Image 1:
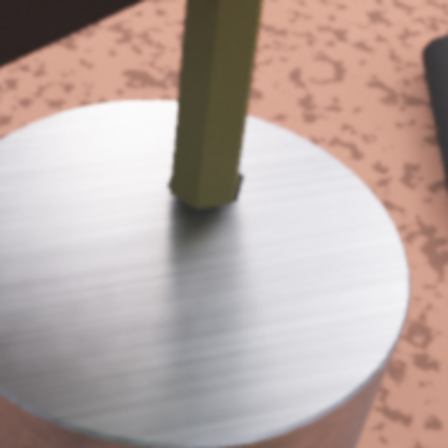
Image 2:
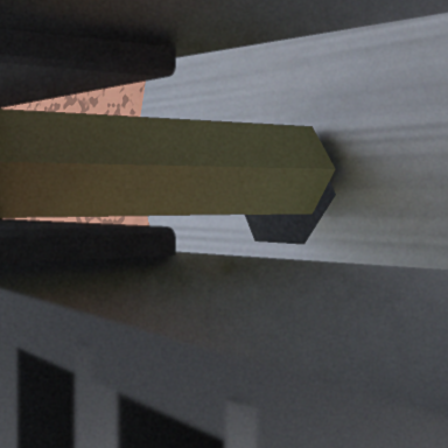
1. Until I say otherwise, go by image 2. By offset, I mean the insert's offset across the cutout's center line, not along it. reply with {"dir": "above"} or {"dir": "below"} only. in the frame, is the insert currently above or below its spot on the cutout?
{"dir": "above"}
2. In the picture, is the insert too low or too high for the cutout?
It's too high in the picture.
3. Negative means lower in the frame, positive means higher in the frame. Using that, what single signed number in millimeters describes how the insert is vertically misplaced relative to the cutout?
+3.5 mm
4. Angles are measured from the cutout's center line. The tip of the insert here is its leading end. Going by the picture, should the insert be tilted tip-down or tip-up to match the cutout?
tip-down
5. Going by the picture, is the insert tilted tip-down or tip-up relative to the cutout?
tip-up
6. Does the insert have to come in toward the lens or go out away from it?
out
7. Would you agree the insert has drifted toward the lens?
Yes
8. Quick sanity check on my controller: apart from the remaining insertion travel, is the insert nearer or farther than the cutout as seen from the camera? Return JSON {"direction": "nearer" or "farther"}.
{"direction": "nearer"}
